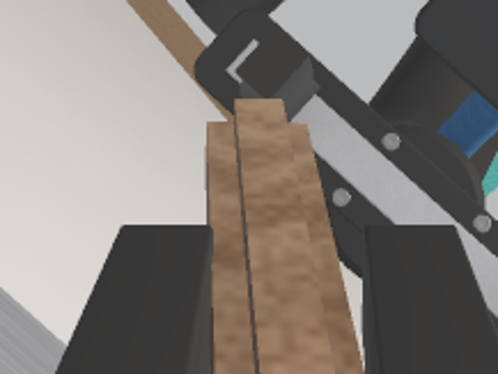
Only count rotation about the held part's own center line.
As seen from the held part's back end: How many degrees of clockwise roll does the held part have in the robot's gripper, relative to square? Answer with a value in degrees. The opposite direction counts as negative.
4.2

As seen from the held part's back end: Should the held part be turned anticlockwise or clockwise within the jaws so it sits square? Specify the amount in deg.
Anticlockwise, 4.2°

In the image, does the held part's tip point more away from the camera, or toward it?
Away

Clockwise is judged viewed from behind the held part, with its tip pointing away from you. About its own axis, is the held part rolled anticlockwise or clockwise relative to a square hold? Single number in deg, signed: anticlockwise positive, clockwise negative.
-4.2

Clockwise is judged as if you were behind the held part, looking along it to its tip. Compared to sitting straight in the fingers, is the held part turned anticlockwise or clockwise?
Clockwise
